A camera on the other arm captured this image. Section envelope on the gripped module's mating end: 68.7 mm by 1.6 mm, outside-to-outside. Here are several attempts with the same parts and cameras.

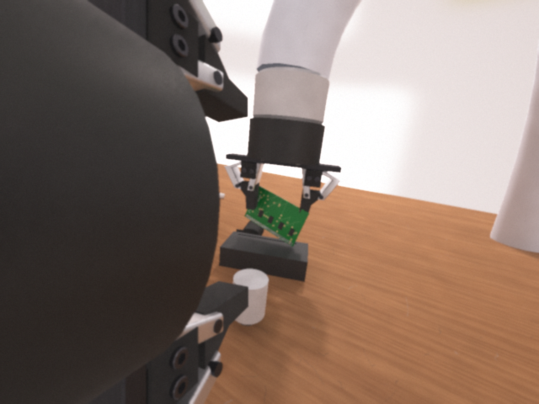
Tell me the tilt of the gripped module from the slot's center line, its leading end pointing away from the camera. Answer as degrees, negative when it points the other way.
+1
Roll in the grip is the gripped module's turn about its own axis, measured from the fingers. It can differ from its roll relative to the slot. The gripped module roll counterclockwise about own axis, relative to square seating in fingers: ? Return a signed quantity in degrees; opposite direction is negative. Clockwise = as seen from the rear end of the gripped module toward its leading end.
-19
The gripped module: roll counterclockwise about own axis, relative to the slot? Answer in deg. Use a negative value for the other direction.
-19
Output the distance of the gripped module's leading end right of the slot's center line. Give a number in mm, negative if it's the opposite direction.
0.0
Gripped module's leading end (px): [267, 230]
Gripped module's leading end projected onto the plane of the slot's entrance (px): [266, 238]
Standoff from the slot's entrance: 10.1 mm

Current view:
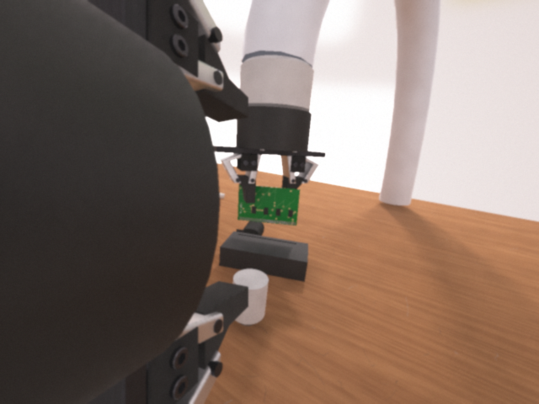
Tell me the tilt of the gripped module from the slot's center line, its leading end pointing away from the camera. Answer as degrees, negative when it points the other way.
-1
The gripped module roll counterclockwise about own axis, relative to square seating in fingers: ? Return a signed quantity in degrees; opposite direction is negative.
-25
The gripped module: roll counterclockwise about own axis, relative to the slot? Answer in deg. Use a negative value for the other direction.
+3
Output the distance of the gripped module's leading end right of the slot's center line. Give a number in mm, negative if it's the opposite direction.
-1.9
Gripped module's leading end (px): [266, 222]
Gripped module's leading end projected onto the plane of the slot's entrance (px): [265, 237]
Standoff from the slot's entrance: 18.4 mm

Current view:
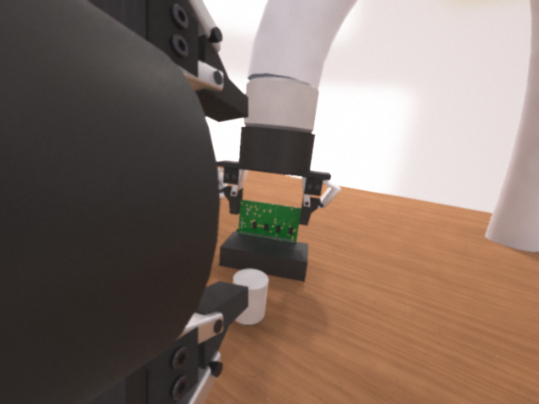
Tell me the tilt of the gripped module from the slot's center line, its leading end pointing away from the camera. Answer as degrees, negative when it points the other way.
0
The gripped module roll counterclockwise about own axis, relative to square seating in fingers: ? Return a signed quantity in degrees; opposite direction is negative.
0
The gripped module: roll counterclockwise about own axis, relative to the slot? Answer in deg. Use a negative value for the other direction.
0
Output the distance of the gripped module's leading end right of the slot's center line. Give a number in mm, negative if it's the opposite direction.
0.0
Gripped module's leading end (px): [266, 238]
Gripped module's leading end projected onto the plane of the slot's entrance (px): [266, 238]
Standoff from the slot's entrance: 0.6 mm

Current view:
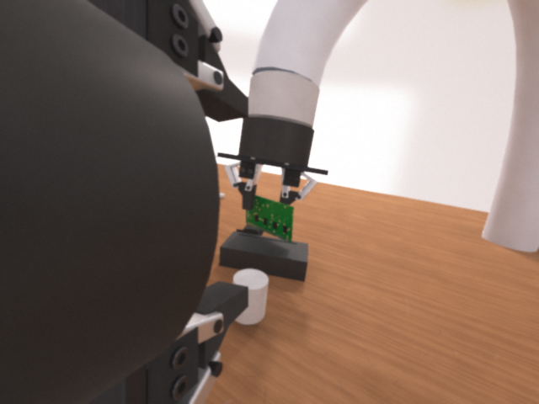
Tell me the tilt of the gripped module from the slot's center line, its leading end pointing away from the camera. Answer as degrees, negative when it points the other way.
+6
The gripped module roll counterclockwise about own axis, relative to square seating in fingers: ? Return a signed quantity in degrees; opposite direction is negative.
-30
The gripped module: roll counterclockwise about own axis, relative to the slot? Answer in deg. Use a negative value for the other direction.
-30
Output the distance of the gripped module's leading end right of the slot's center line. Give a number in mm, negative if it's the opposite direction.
-0.2
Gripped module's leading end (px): [267, 232]
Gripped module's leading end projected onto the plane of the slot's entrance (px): [266, 237]
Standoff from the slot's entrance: 6.4 mm

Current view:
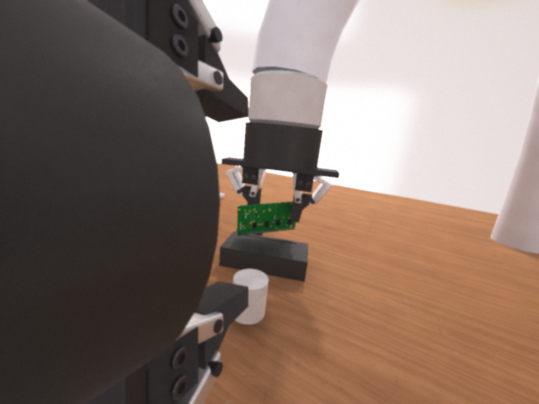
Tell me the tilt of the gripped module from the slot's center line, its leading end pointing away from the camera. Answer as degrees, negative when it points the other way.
+21
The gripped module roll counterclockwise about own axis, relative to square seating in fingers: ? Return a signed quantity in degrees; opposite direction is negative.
+25
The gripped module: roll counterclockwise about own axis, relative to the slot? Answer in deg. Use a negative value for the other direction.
+26
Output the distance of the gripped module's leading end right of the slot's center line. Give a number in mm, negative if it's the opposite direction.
-0.9
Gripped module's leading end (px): [266, 232]
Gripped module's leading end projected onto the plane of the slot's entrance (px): [266, 237]
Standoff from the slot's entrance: 6.5 mm

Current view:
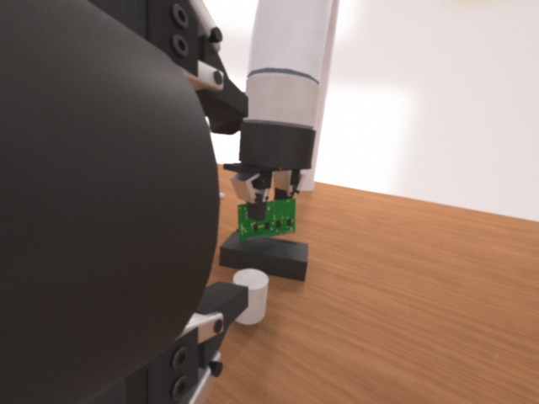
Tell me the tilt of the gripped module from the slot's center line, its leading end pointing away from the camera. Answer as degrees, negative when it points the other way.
-1
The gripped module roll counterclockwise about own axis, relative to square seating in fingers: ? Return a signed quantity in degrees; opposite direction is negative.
-28
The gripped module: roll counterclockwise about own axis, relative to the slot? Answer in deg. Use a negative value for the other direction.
+33
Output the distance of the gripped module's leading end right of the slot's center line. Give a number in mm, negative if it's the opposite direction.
+1.4
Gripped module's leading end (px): [268, 237]
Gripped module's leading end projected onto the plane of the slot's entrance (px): [267, 240]
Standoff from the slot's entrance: 3.8 mm

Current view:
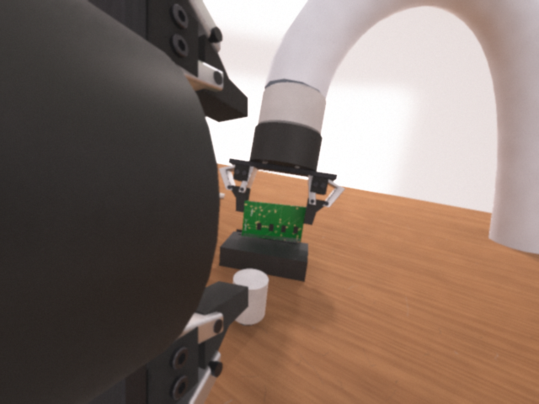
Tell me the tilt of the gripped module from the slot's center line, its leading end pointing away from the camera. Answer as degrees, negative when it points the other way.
-1
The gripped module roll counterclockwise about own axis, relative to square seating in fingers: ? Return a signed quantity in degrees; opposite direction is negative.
+11
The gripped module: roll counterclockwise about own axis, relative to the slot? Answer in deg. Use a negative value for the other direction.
+11
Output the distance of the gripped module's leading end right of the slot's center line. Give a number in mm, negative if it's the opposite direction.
+5.3
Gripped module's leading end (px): [271, 238]
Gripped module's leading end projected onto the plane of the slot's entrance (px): [271, 239]
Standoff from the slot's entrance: 1.1 mm

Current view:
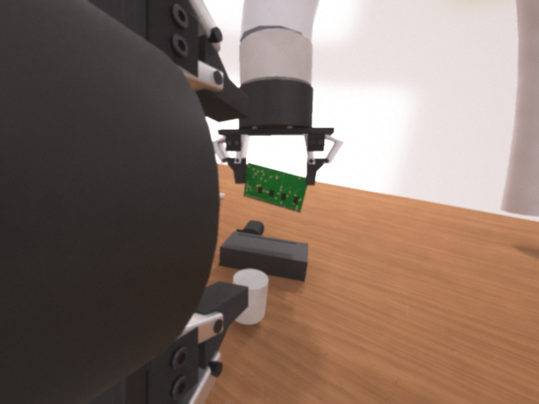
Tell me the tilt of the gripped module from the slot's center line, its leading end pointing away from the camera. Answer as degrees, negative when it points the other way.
+13
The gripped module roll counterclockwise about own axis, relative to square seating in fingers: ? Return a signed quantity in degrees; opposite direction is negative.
-7
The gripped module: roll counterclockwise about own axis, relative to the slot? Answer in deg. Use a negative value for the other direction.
-5
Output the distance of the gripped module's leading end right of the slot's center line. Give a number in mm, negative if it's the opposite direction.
+1.0
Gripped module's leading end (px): [271, 204]
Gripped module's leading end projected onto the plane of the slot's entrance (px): [267, 236]
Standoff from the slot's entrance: 40.0 mm
